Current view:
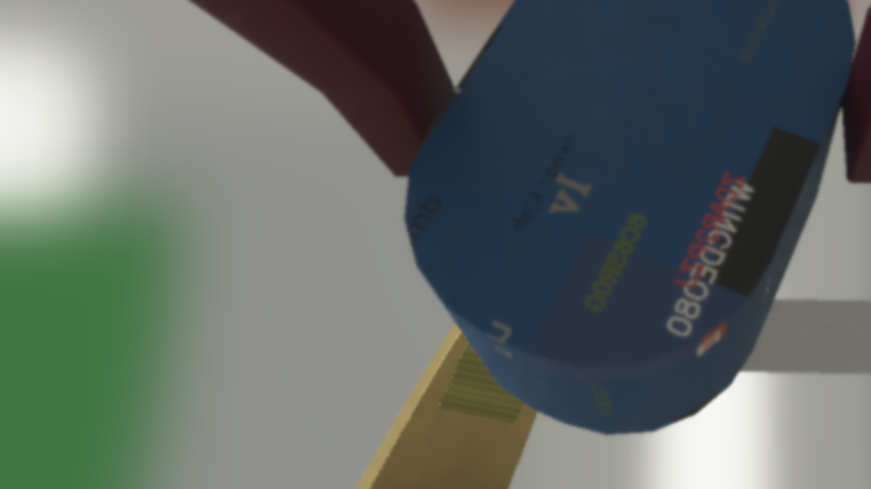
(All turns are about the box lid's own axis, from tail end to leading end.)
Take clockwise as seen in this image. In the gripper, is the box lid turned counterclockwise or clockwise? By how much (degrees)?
Clockwise, 23°
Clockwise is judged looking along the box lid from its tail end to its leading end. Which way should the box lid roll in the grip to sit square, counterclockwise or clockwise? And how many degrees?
Counterclockwise, 23°
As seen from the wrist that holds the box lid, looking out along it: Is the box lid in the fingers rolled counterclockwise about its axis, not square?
No
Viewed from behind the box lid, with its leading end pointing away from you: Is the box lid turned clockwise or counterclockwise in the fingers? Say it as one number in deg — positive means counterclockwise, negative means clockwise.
-23
